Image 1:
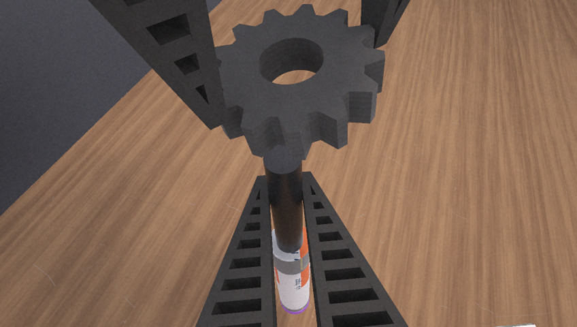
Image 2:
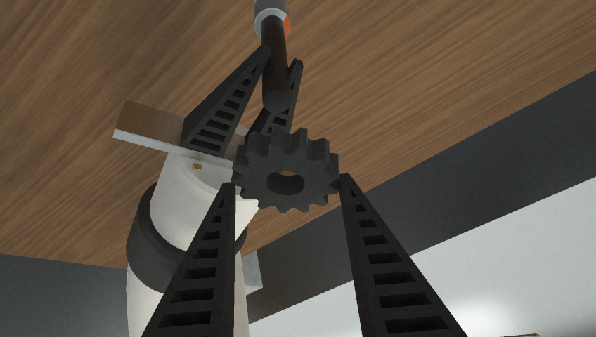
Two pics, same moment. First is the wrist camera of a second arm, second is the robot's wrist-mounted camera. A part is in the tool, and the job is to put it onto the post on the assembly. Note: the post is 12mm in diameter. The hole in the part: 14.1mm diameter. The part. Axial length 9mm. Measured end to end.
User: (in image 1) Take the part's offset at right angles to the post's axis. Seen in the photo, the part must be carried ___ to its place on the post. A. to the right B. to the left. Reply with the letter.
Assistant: B
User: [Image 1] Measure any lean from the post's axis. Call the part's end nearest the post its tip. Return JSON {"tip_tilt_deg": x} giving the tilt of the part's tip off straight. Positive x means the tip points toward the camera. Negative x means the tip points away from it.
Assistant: {"tip_tilt_deg": -4}
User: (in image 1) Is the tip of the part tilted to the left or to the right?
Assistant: The tip is tilted to the right.
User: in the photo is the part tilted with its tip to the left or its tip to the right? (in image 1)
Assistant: right
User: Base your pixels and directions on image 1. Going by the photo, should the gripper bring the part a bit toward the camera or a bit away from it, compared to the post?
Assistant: A bit away from the camera, 3 mm.
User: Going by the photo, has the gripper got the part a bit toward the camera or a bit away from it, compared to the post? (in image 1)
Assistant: A bit toward the camera, 3 mm.
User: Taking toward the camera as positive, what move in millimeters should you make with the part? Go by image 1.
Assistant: -3 mm
